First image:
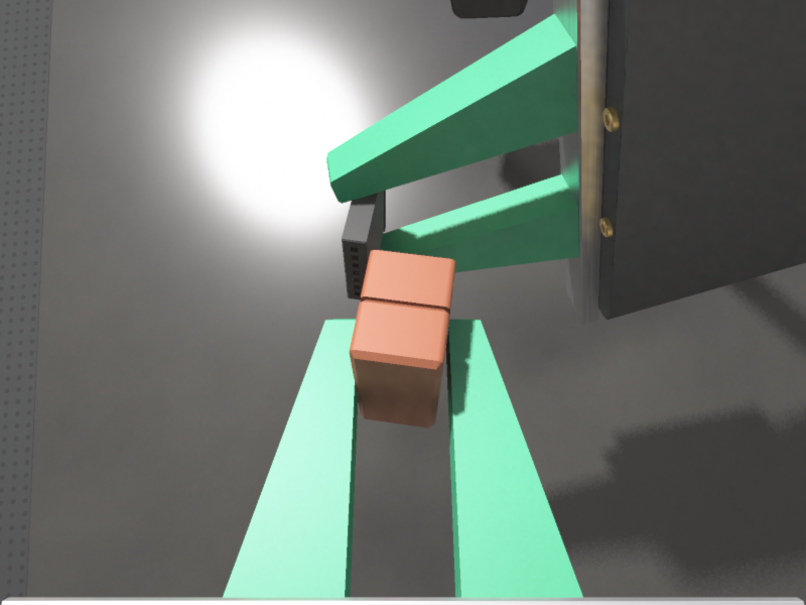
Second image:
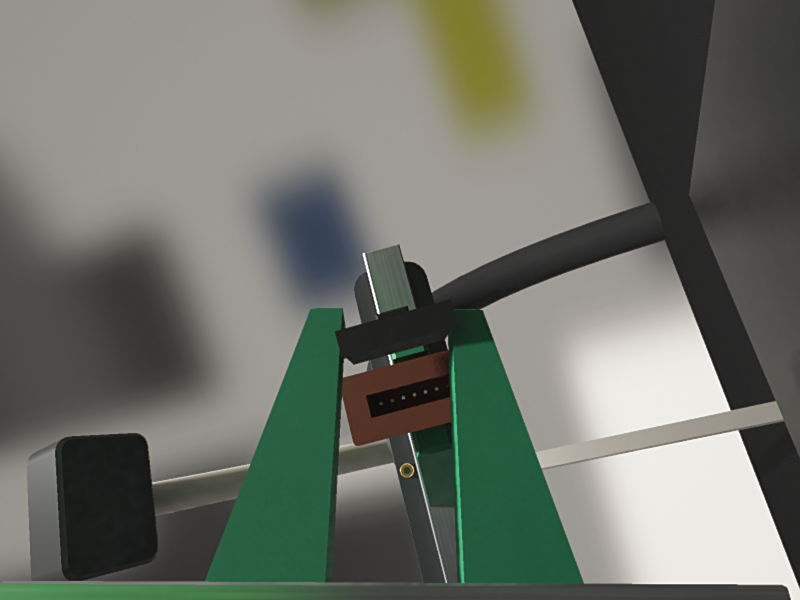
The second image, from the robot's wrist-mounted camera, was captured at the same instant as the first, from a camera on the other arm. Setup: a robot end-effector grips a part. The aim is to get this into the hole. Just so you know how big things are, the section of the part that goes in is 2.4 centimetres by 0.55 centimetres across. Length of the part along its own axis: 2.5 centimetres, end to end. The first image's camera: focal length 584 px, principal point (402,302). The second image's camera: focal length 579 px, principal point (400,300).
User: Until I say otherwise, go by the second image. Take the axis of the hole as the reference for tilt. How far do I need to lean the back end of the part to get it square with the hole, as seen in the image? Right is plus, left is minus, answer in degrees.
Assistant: -2°
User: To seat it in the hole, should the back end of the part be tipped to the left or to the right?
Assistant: left
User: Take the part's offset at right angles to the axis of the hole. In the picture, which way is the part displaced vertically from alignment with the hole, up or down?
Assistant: Up
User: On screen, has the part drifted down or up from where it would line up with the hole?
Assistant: Up
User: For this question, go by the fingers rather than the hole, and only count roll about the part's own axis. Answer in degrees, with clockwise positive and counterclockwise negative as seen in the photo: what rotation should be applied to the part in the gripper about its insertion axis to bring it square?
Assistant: +16°
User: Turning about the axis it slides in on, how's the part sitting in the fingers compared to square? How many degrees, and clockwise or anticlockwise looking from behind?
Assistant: 16 degrees anticlockwise
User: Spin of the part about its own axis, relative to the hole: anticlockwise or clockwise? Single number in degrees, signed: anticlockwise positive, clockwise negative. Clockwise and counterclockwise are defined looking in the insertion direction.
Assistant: 1
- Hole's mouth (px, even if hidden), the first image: (411,299)
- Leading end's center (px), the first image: (355,273)
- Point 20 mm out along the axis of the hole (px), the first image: (423,230)
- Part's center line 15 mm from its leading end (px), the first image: (367,224)
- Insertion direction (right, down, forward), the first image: [-0.15, 0.85, -0.50]
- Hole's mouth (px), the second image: (414,394)
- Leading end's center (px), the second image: (396,341)
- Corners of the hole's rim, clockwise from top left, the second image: (365,395), (457,371), (463,393), (371,418)
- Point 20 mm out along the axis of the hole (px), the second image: (413,393)
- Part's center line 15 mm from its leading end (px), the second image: (396,334)
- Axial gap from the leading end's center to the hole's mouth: 4.7 mm
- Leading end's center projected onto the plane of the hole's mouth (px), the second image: (397,343)
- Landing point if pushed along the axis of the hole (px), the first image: (352,290)
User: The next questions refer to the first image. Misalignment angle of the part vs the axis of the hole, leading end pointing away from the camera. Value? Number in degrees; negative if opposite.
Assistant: -2
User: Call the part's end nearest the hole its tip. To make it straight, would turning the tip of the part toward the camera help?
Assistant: No
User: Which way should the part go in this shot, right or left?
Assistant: It should go right.
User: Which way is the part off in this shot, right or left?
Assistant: It's off to the left.
